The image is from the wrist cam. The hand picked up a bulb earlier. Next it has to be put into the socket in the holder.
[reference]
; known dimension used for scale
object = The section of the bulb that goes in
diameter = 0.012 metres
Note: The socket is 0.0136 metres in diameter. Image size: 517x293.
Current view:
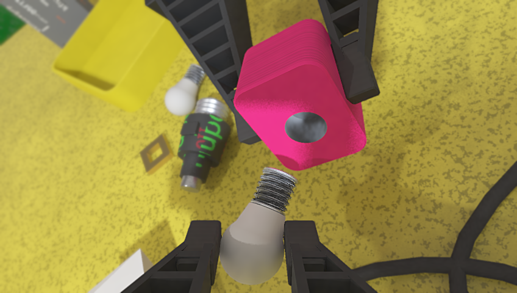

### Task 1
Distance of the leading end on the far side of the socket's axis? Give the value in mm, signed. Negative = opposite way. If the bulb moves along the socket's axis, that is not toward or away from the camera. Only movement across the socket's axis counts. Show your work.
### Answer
Leading end at (281, 174), socket at (305, 128)
Gap along the axis ≈ 13.3 mm
Pushed straight in, it lands at (283, 144)
Its miss has a component of 17.4 px farther from the camera
Scale that way ≈ 2.19 px/mm
Offset = 17.4 / 2.19 = 7.9 mm
=> 7.9
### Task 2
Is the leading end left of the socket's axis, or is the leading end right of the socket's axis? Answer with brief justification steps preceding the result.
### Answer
Leading end at (281, 174), socket at (305, 128)
Gap along the axis ≈ 13.3 mm
Pushed straight in, it lands at (283, 144)
Its miss has a component of 21.1 px left
Scale that way ≈ 3.04 px/mm
Offset = 21.1 / 3.04 = 6.9 mm
=> left
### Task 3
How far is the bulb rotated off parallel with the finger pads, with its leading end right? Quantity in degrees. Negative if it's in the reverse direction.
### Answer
22
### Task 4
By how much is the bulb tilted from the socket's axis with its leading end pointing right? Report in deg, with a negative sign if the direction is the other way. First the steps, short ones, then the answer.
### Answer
Leading end at (281, 174)
30 mm back along its center line: (244, 267)
If it were straight, that would be at (273, 263)
The difference has a component of 32.0 px left
At about 3.62 px/mm, that's 32.0 / 3.62 = 8.8 mm
Its tail end leans asin(8.8 / 30) = 17° that way, so its leading end points right
=> 17
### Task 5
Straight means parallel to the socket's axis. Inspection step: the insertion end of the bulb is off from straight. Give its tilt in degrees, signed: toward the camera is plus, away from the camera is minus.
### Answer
28°
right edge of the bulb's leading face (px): (298, 180)
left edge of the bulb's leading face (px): (264, 168)
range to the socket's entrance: 11.9 cm
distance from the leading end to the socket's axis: 10.5 mm
